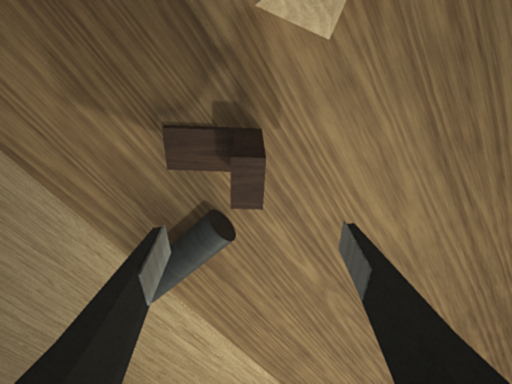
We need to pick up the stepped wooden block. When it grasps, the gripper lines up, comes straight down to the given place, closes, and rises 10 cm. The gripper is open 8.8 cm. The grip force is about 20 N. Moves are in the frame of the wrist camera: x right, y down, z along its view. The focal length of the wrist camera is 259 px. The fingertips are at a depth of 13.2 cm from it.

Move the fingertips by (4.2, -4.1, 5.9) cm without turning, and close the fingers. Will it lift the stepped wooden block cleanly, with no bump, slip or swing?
No

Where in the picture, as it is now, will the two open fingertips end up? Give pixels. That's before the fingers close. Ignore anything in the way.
(251, 169) and (370, 166)

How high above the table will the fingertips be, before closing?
4.8 cm
